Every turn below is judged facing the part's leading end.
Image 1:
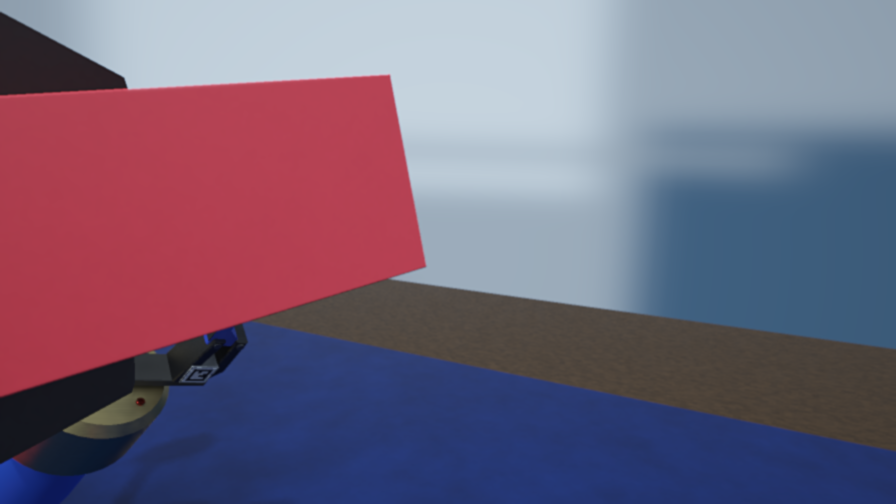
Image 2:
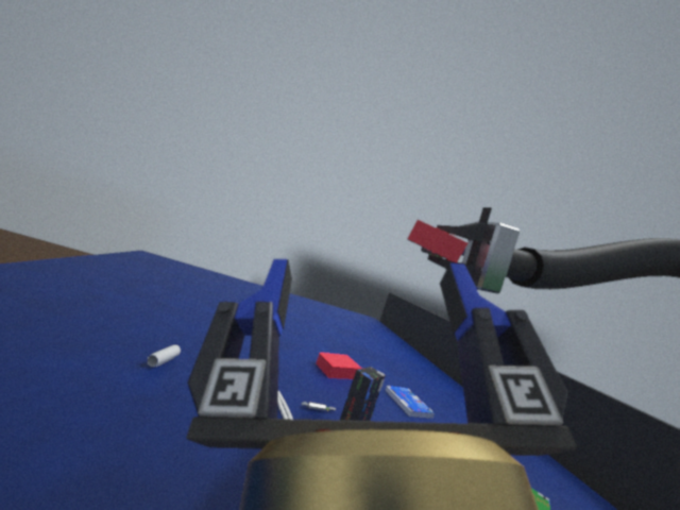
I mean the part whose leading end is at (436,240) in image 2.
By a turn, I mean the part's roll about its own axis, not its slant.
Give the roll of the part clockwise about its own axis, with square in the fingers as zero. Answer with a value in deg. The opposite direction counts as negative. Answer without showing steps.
12.1

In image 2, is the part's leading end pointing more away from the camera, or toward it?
Toward
